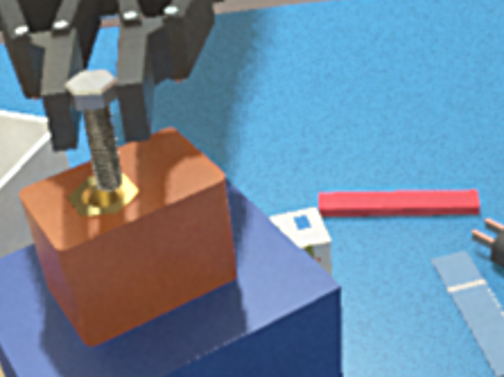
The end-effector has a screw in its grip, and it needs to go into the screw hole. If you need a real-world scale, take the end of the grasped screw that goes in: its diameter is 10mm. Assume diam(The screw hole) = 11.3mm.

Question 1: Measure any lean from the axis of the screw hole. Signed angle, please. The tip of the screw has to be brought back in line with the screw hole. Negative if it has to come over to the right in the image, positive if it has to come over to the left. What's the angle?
-2°

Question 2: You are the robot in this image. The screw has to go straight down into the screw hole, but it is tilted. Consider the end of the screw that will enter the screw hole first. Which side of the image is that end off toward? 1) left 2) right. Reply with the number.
1

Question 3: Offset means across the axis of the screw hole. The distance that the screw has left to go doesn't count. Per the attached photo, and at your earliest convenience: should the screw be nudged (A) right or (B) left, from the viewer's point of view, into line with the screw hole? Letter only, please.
B

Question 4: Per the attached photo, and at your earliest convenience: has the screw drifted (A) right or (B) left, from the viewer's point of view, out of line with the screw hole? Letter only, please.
A
